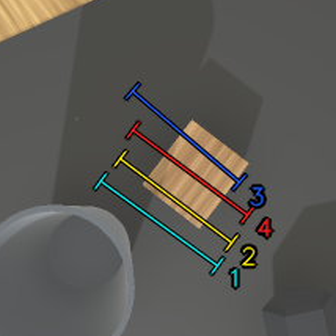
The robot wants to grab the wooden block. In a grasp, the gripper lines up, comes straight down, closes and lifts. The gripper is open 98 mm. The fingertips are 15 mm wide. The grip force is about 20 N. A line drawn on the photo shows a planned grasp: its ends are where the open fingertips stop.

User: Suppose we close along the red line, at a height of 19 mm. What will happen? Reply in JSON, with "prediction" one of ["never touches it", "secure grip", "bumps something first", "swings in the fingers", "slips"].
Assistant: {"prediction": "secure grip"}
